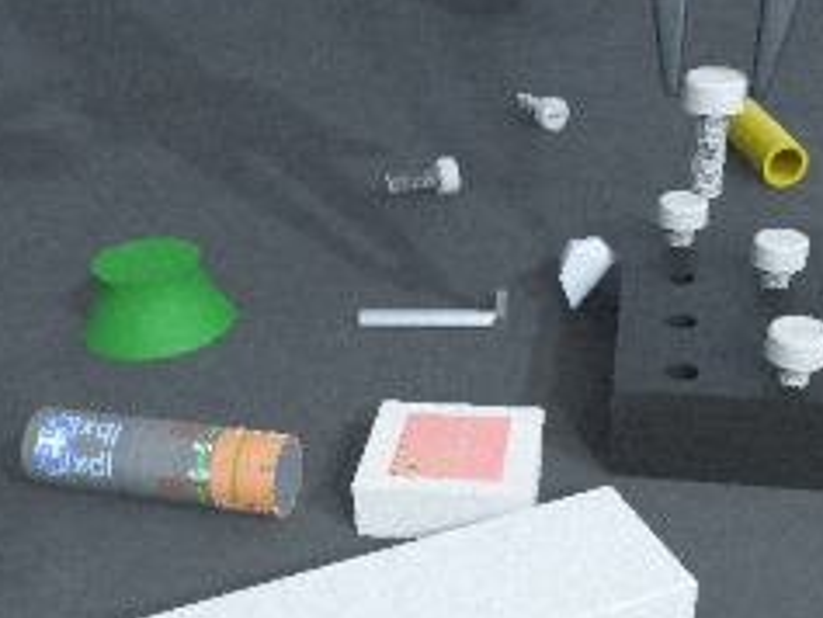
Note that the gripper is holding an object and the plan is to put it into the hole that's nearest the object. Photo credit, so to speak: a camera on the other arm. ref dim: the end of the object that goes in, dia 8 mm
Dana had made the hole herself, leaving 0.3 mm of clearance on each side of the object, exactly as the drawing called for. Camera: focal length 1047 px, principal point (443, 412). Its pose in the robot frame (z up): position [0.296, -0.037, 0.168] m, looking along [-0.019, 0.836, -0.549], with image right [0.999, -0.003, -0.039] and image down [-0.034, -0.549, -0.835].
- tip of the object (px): (704, 192)
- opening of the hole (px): (681, 321)
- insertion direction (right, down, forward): [0.04, 0.84, 0.55]
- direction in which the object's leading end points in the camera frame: [0.04, 0.84, 0.55]
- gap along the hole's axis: 38.6 mm
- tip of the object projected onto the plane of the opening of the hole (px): (690, 325)
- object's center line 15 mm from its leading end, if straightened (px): (710, 135)
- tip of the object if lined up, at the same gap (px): (694, 189)
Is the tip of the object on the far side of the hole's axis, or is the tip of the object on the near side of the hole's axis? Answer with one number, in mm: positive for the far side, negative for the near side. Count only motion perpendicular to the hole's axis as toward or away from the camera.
-1.9
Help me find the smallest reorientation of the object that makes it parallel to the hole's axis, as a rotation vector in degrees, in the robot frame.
[0, 0, 0]
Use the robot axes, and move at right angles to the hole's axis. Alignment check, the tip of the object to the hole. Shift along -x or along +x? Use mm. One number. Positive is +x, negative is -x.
-2.1
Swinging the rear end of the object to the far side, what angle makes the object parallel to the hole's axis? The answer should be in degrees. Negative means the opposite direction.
0
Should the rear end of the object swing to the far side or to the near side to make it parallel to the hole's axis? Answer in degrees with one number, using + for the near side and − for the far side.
0
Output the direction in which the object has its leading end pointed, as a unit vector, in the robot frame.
[0.00, 0.00, -1.00]
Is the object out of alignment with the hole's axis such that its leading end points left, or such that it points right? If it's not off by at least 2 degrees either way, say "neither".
neither
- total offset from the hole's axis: 3.3 mm
